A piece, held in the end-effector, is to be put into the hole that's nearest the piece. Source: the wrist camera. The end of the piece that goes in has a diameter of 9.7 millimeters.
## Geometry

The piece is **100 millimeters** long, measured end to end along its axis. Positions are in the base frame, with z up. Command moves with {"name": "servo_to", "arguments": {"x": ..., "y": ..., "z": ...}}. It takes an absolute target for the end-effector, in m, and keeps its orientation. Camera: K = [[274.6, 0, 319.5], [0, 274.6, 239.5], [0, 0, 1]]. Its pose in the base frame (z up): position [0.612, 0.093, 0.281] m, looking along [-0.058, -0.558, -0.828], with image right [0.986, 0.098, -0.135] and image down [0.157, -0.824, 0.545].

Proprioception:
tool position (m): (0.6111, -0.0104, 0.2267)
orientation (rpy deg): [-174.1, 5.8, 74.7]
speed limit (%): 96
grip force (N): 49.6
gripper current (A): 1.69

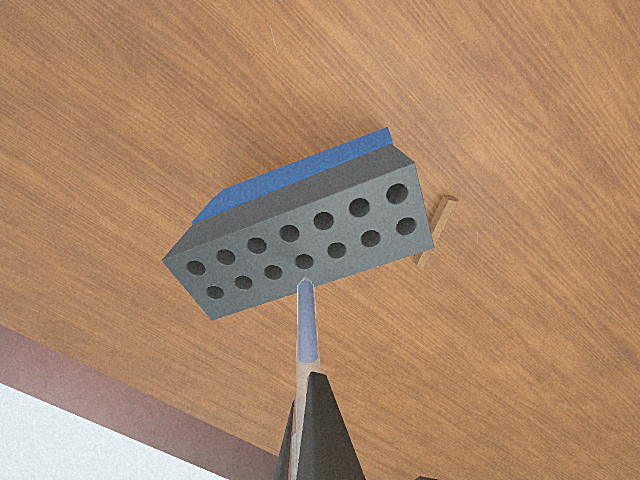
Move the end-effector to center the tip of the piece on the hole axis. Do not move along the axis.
{"name": "servo_to", "arguments": {"x": 0.6097, "y": -0.0068, "z": 0.2266}}
